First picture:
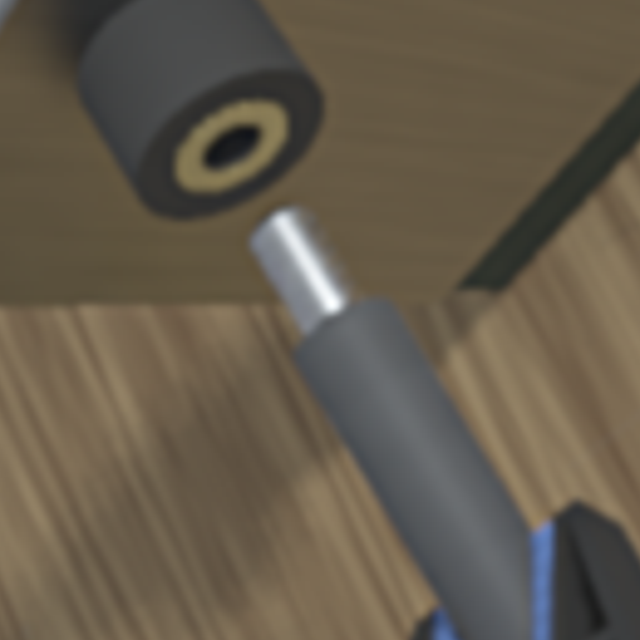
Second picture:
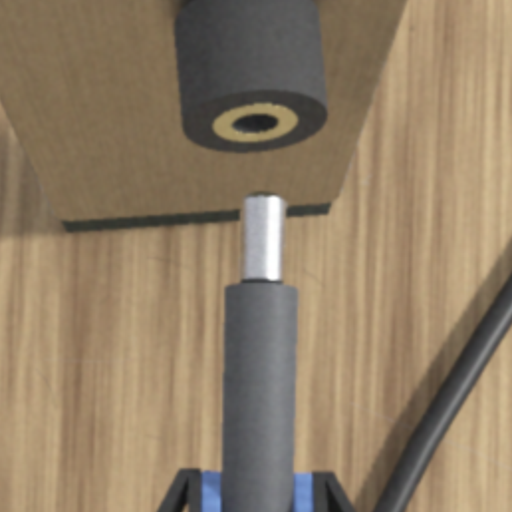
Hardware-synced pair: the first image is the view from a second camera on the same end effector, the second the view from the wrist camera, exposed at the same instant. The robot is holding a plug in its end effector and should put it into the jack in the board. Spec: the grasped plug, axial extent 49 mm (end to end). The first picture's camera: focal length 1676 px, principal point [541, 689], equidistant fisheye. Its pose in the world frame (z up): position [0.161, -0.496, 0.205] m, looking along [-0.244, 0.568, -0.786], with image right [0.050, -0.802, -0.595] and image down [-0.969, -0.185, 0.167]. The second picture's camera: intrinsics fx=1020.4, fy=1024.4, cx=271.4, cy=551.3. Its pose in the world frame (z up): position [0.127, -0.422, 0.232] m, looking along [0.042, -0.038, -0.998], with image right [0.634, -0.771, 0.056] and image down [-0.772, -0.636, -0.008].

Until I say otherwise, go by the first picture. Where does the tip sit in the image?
[275, 221]
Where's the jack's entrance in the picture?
[231, 147]
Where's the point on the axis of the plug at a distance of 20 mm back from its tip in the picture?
[399, 425]
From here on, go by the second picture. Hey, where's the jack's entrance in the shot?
[255, 123]
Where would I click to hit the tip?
[263, 195]
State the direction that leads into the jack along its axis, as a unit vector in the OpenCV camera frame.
[-0.09, -1.00, 0.00]
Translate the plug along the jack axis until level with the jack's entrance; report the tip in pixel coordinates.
[257, 120]
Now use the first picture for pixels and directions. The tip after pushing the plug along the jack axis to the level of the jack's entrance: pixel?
[225, 144]
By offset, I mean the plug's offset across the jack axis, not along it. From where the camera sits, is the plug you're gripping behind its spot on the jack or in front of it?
In front
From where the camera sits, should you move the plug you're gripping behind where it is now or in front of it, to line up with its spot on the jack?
Behind
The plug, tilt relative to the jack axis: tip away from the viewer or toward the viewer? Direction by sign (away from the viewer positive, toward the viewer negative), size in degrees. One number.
-8
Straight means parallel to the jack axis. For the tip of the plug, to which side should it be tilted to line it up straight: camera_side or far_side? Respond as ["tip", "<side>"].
["tip", "far_side"]
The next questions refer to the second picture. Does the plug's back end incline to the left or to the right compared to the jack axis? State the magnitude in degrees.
7° left
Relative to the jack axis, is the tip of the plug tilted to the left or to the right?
right
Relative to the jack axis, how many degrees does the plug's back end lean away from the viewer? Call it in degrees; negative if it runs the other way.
5
